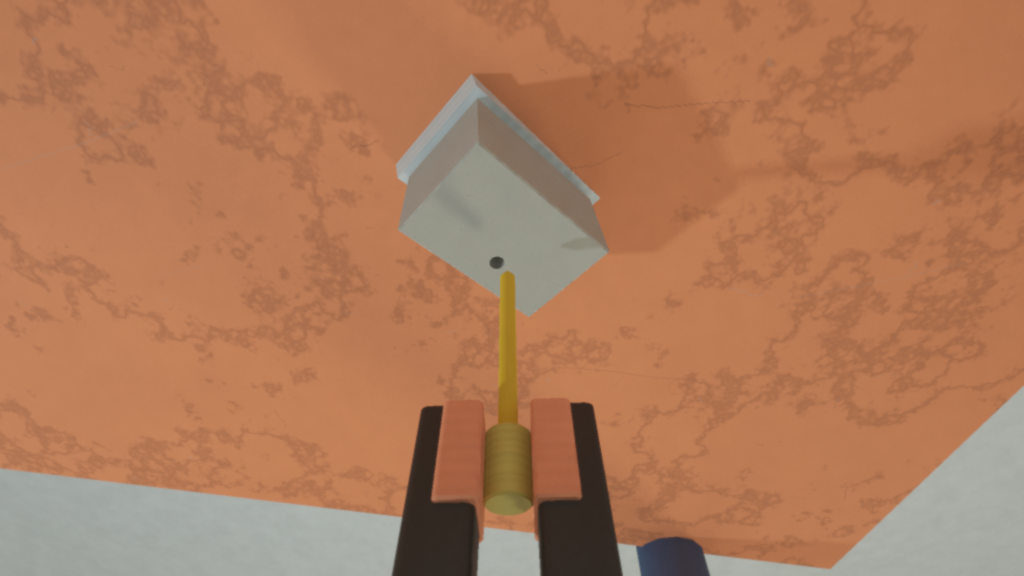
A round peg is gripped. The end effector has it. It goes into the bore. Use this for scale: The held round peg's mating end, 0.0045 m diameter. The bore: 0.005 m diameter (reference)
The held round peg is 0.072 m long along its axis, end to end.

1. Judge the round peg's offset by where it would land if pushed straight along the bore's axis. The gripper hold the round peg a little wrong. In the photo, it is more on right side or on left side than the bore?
Right side
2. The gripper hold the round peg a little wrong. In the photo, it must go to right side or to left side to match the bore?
Left side
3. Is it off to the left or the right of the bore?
right
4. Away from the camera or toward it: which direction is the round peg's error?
Toward the camera.
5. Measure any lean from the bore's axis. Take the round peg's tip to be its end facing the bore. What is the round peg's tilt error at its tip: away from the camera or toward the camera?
The tip is off by 2° toward the camera.
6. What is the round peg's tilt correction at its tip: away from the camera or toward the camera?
The tip needs 2° away from the camera.
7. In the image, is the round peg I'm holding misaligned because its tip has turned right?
Yes
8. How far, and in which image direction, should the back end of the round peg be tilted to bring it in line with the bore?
3° to the right
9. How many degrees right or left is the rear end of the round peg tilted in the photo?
3° left.
